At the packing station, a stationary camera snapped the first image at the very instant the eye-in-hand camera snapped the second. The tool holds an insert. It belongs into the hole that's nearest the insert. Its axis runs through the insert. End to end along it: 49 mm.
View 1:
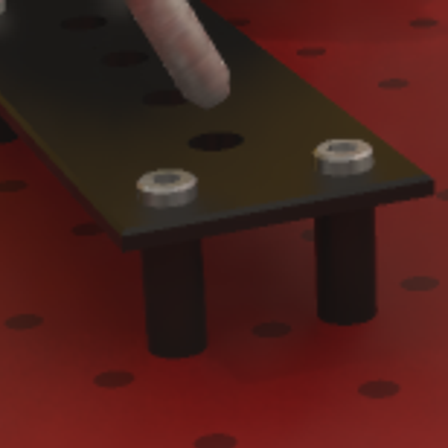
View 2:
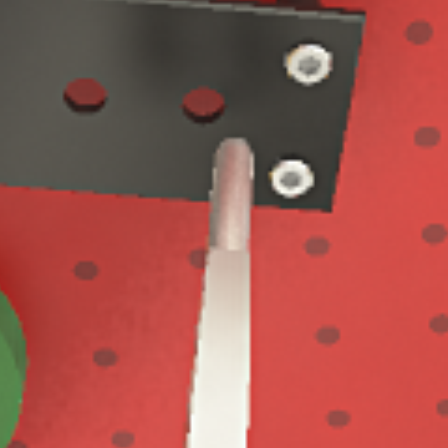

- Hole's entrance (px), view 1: (215, 141)
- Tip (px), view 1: (215, 98)
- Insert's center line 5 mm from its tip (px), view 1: (183, 46)
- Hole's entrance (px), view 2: (203, 106)
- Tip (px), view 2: (235, 143)
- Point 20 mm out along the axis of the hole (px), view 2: (204, 236)
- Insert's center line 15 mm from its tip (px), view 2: (224, 288)
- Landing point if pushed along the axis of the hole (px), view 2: (234, 116)
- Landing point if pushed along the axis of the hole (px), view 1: (218, 155)
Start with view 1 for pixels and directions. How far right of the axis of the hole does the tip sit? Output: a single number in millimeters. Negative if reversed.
+0.2
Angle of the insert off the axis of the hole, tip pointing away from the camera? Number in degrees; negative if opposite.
+6
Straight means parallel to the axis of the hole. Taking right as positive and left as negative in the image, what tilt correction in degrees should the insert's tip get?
-27°
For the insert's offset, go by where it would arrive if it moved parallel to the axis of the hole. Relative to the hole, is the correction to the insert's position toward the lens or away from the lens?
Away from the lens
